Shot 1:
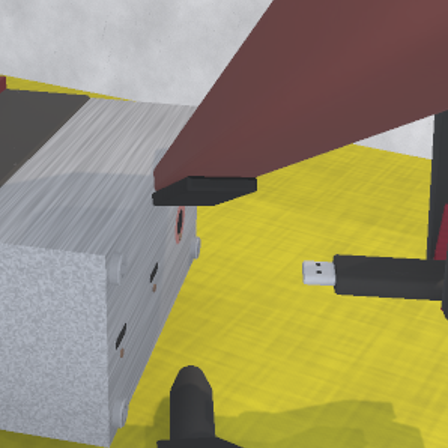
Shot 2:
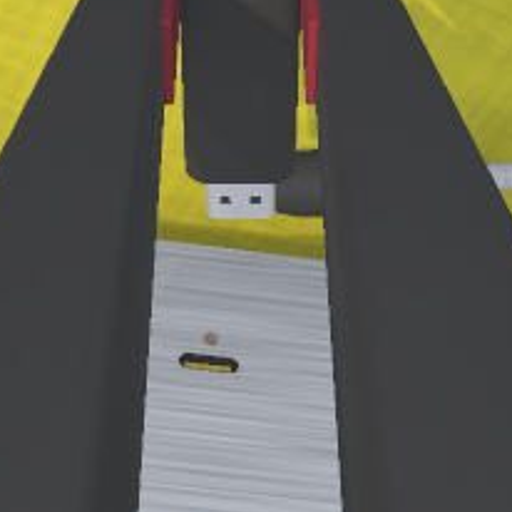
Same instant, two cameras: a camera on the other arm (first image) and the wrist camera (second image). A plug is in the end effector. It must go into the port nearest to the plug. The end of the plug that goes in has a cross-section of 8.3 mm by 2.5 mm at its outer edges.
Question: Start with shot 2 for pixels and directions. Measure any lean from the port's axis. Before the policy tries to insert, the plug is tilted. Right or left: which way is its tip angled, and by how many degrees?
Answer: Right, 8.0 degrees
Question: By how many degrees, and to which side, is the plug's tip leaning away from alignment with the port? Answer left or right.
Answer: 8.0 degrees, right
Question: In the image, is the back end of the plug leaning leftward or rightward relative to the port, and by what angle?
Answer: Leftward, 8.0°
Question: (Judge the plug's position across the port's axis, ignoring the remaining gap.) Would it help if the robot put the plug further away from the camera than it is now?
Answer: Yes
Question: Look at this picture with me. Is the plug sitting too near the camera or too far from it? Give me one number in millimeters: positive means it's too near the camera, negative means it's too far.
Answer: +5 mm
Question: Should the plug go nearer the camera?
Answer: No
